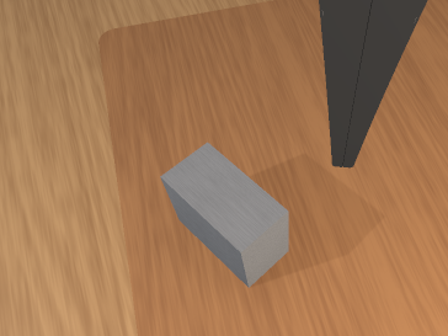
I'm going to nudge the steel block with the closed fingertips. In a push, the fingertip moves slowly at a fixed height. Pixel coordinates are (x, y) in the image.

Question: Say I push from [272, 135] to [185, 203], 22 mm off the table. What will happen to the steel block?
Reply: It slides, and turns counterclockwise by about 40° (seen from above).
